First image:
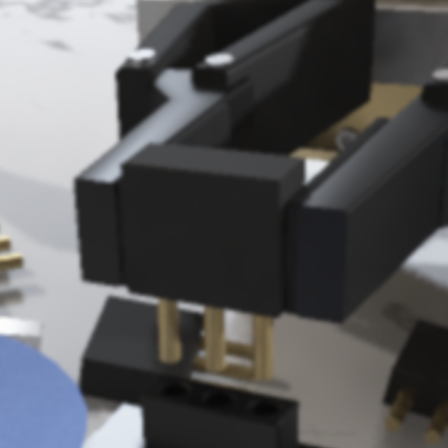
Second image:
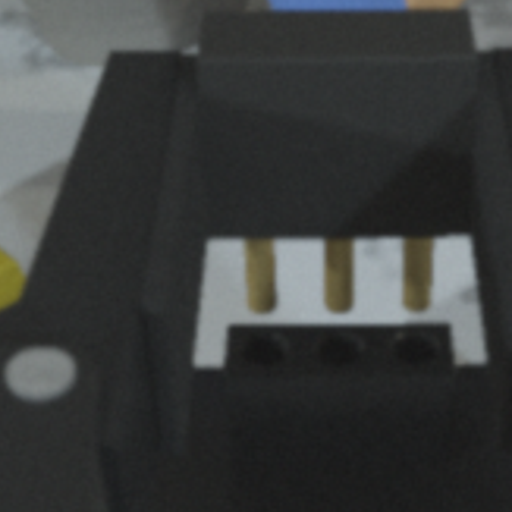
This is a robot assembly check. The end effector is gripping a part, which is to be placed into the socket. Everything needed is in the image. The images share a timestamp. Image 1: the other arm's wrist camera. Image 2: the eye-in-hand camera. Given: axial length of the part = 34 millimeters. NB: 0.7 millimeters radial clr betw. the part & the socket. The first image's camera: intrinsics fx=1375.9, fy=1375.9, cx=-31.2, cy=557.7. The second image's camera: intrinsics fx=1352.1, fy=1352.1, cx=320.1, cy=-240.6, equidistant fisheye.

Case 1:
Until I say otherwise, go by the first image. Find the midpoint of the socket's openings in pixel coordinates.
x=218, y=397
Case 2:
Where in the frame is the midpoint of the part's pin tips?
x=215, y=366
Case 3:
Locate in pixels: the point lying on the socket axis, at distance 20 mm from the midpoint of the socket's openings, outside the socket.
x=215, y=283
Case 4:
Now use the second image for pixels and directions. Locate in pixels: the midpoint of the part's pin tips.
x=339, y=304
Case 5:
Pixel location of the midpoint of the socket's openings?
x=339, y=348
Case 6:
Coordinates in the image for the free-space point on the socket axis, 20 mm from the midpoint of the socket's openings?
x=338, y=204
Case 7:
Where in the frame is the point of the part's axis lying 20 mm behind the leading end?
x=338, y=153
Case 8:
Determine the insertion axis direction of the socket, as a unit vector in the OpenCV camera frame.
[0.01, 0.94, 0.34]
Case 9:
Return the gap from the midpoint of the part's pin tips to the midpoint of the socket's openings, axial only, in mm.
6
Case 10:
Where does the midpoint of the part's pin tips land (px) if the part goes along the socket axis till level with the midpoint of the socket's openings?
x=339, y=344
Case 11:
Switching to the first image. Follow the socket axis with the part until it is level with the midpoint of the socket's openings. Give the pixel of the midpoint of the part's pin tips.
x=216, y=399
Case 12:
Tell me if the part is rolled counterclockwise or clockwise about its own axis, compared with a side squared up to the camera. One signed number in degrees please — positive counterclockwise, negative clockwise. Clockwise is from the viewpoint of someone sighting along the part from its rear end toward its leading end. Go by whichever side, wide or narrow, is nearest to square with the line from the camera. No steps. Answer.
-26
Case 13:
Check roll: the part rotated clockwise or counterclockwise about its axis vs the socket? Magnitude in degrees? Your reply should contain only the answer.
0°
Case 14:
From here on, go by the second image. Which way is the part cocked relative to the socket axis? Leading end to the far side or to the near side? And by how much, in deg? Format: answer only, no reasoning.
0°
